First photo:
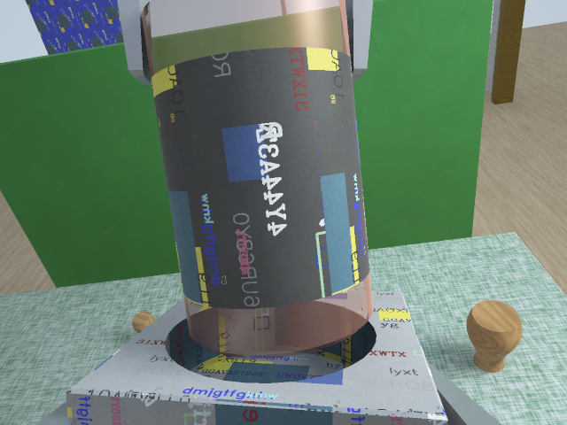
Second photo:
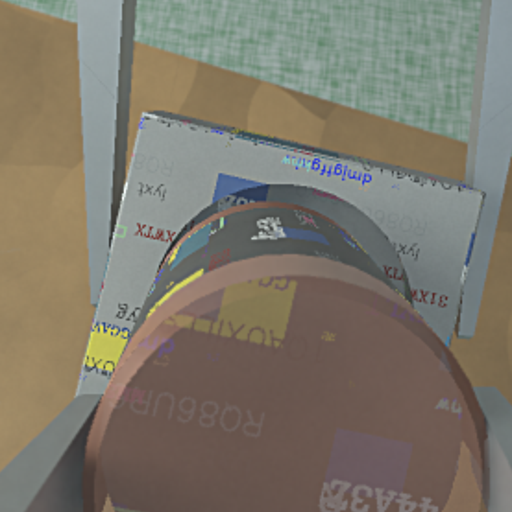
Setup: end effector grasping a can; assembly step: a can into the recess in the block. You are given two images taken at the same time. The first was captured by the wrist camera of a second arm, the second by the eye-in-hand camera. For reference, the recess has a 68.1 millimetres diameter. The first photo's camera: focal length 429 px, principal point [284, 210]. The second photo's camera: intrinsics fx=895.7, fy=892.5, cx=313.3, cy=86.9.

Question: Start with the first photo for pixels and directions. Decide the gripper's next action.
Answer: Swing the can's tail end 5 degrees to the right, pivoting on its leading end. Move the can 3 mm to the left. Then slide it straight in.
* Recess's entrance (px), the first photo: [271, 330]
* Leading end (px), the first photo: [281, 317]
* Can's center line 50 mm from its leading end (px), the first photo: [263, 166]
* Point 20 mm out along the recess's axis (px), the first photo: [269, 271]
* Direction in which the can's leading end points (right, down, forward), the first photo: [0.11, 0.99, 0.13]
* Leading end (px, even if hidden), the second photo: [267, 318]
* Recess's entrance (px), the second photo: [281, 315]
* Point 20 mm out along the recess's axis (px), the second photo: [277, 336]
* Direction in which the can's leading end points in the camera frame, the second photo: [-0.09, 0.01, 1.00]
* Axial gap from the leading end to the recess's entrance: 4 mm
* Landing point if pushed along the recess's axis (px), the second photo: [268, 314]
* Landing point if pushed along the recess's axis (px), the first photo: [281, 330]
